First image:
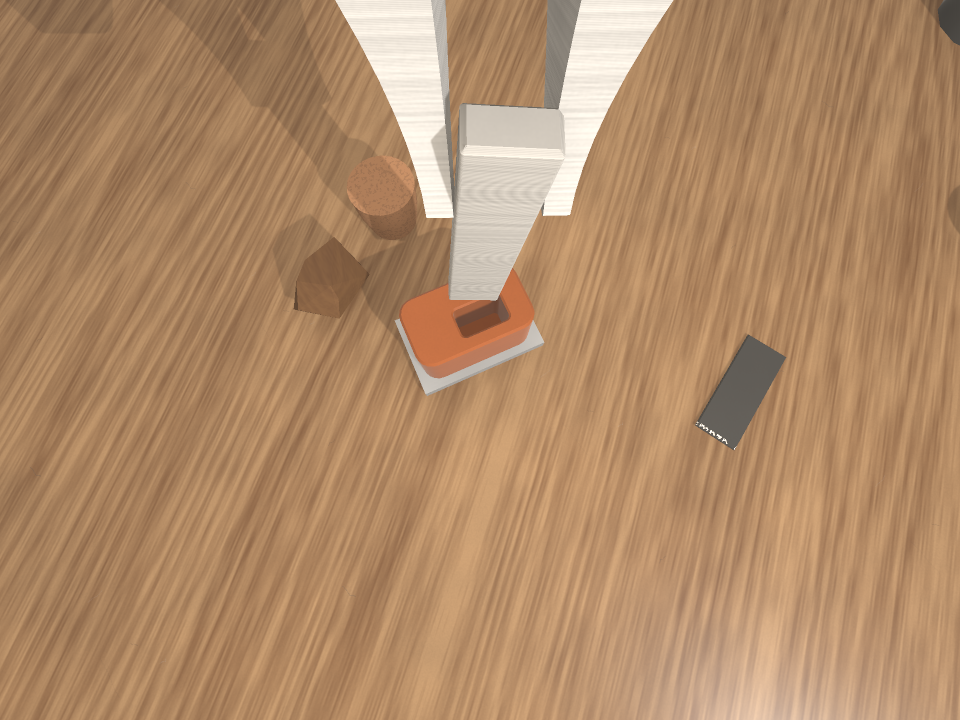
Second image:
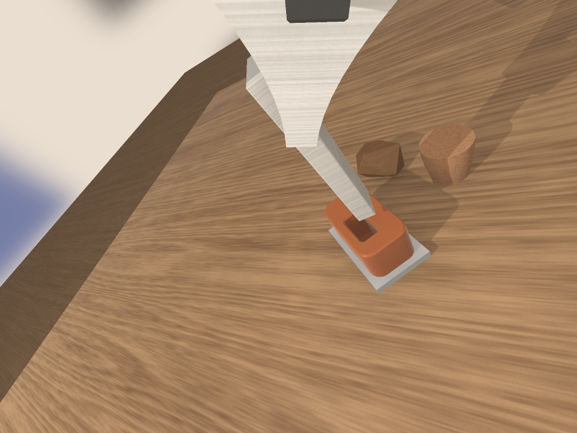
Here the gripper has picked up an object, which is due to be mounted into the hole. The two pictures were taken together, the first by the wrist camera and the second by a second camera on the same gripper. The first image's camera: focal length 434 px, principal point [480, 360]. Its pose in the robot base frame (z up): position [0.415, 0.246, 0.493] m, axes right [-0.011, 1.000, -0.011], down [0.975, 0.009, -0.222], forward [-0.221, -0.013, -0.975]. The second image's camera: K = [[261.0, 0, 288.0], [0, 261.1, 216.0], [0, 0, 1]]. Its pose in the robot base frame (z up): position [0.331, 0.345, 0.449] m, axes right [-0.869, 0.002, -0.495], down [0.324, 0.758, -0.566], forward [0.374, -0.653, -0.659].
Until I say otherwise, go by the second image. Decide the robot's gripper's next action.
Swing the object's tail end 6° right and 5° away from the camera, pivoting on its lower end. Roll it 23° counterclockwise, as seen from its tail end. Shift the object 7.1 mm left and 1.8 mm towards the camera. Then guide it straight in.
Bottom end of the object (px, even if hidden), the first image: [472, 288]
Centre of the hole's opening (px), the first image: [480, 314]
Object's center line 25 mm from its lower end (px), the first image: [478, 266]
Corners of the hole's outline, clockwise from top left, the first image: [451, 311], [498, 291], [510, 317], [463, 337]
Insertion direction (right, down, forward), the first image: [0.01, 0.22, 0.98]
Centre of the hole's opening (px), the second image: [360, 224]
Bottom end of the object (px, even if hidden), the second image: [363, 205]
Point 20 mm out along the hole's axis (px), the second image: [349, 205]
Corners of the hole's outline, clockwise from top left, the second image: [342, 221], [358, 209], [379, 229], [362, 242]
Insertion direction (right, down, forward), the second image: [0.50, 0.57, 0.66]
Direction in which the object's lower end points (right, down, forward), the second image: [0.56, 0.46, 0.69]
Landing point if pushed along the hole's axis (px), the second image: [369, 217]
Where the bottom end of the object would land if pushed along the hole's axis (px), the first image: [473, 299]
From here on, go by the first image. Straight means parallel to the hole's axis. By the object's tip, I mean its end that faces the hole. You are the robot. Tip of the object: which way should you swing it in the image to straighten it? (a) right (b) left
a
